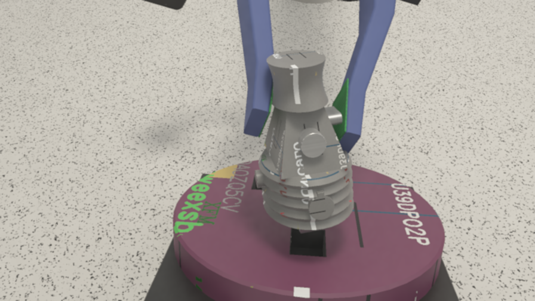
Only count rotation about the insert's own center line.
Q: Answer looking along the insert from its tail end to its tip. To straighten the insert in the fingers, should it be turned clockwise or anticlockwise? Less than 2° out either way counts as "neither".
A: Clockwise

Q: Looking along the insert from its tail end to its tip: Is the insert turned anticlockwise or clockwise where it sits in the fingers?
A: Anticlockwise

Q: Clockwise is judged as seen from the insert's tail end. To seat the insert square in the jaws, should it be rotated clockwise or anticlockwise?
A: Clockwise
